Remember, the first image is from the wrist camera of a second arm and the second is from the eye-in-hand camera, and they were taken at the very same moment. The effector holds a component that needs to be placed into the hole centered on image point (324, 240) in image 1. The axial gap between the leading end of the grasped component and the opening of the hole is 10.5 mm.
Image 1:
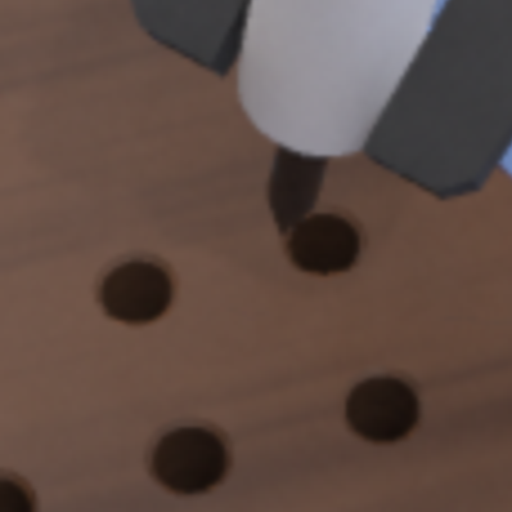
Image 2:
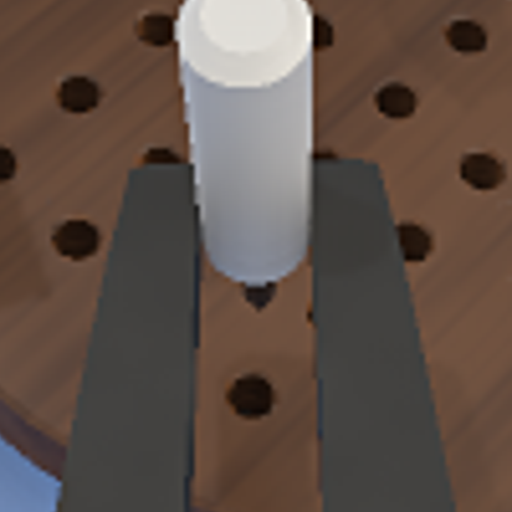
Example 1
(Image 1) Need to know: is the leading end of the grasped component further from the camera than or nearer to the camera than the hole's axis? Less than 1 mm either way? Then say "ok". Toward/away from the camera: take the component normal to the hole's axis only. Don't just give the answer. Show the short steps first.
Image 1: leading end at (282, 231), hole at (324, 240)
Image 2: leading end at (260, 309), hole at (252, 394)
Let g be the gap along the axis, d the offset away from image 1's camera, and s the offset to the right in image 1
s ≈ -3.0 mm
In image 1 it looks 0.6 mm out along the axis: 0.5 g + 0.86 d + 0.01 s = 0.6
In image 2 it looks 9.5 mm out along the axis: 0.38 g - 0.67 d - 0.64 s = 9.5
Solving: g = 10.5 mm, d = -5.4 mm
Final answer: nearer
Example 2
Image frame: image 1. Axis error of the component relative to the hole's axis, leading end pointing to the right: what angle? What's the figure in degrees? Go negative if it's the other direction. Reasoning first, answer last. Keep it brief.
Leading end at (282, 231)
20 mm back along its center line: (320, 83)
If it were straight, that would be at (281, 75)
The difference has a component of 39.4 px to the right
At about 15.58 px/mm, that's 39.4 / 15.58 = 2.5 mm
Its tail end leans asin(2.5 / 20) = 7° that way, so its leading end points to the left
Final answer: -7
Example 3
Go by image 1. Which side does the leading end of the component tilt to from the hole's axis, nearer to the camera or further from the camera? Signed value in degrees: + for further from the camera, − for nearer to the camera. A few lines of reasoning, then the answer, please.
Leading end at (282, 231)
20 mm back along its center line: (320, 83)
If it were straight, that would be at (281, 75)
The difference has a component of 7.2 px nearer to the camera
At about 12.92 px/mm, that's 7.2 / 12.92 = 0.6 mm
Its tail end leans asin(0.6 / 20) = 2° that way, so its leading end points further from the camera
Final answer: 2
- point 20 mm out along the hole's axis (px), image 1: (327, 93)
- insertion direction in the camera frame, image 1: [0.03, 0.47, 0.88]
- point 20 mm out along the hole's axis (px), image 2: (270, 325)
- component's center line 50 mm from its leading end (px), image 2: (248, 86)
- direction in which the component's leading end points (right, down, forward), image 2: [0.02, 0.41, 0.91]
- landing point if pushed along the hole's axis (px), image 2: (251, 345)
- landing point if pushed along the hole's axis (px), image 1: (282, 302)
